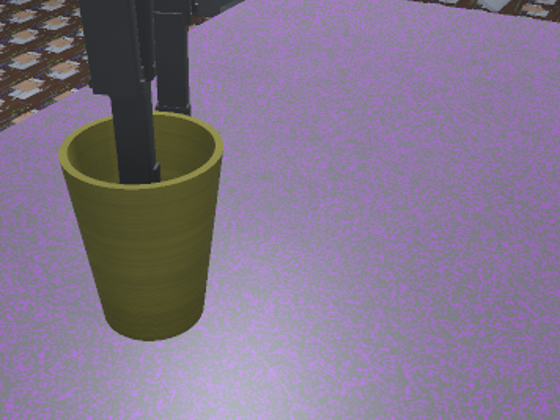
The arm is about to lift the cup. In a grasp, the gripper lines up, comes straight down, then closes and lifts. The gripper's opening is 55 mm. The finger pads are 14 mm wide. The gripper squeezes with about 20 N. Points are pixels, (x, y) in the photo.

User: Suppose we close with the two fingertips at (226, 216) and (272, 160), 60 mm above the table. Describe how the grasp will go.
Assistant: A finger hits the cup on the way in.
